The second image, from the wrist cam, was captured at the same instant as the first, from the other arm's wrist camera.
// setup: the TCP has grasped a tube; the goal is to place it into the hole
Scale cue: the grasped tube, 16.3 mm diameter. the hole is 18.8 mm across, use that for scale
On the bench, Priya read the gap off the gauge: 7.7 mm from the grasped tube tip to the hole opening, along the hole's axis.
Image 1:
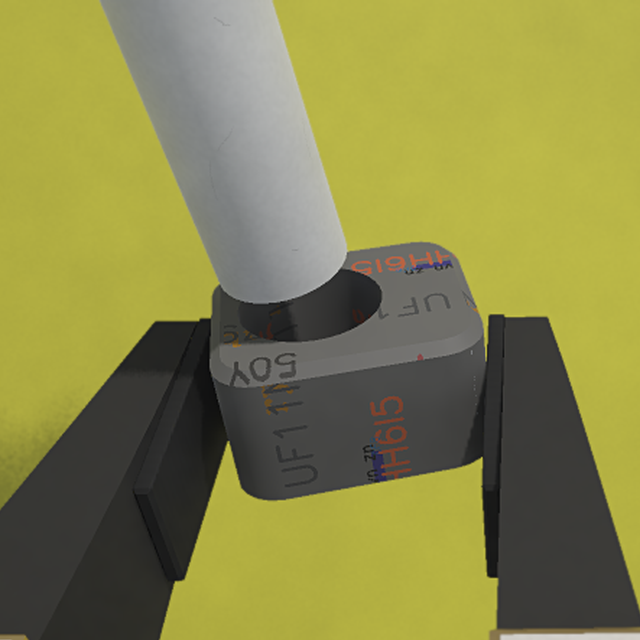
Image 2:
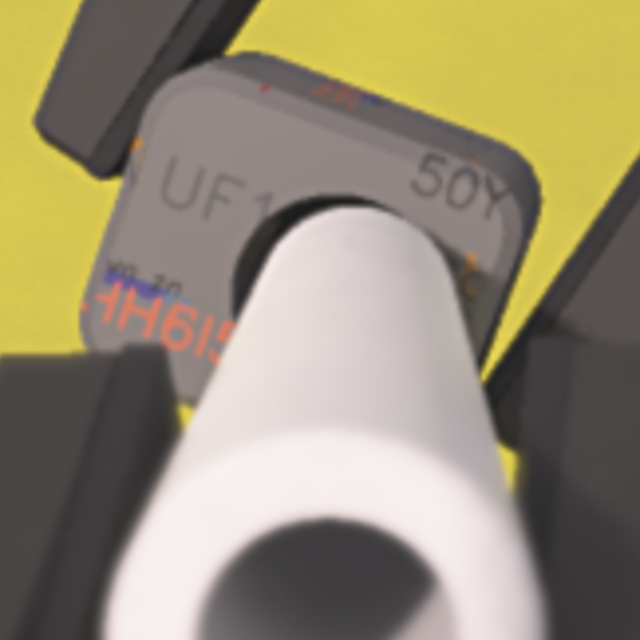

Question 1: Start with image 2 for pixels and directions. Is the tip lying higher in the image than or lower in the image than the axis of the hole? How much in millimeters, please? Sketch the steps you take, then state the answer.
Tip at (356, 303), hole at (338, 299)
Gap along the axis ≈ 7.7 mm
Pushed straight in, it lands at (371, 287)
Its miss has a component of 11.9 px up in the image
Scale that way ≈ 11.26 px/mm
Offset = 11.9 / 11.26 = 1.1 mm
So: 1.1 mm higher
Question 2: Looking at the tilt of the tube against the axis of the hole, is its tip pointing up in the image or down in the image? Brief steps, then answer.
Tip at (356, 303)
50 mm back along its center line: (350, 377)
If it were straight, that would be at (231, 433)
The difference has a component of 54.1 px up in the image
At about 14.59 px/mm, that's 54.1 / 14.59 = 3.7 mm
Its tail end leans asin(3.7 / 50) = 4° that way, so its tip points down in the image
So: down
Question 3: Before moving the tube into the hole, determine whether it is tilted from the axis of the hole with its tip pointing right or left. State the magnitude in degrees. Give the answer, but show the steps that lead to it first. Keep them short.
Tip at (356, 303)
50 mm back along its center line: (350, 377)
If it were straight, that would be at (231, 433)
The difference has a component of 118.8 px right
At about 15.02 px/mm, that's 118.8 / 15.02 = 7.9 mm
Its tail end leans asin(7.9 / 50) = 9° that way, so its tip points left
So: 9° left
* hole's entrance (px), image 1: (310, 302)
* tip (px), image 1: (283, 261)
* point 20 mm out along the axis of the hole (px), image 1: (284, 160)
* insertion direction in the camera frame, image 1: [0.04, 0.83, 0.56]
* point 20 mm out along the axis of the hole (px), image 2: (295, 343)
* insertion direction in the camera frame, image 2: [0.00, -0.20, 0.98]
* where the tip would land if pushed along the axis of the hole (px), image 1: (293, 313)
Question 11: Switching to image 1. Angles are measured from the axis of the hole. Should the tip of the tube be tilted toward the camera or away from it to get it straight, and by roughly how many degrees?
Toward the camera, 7°
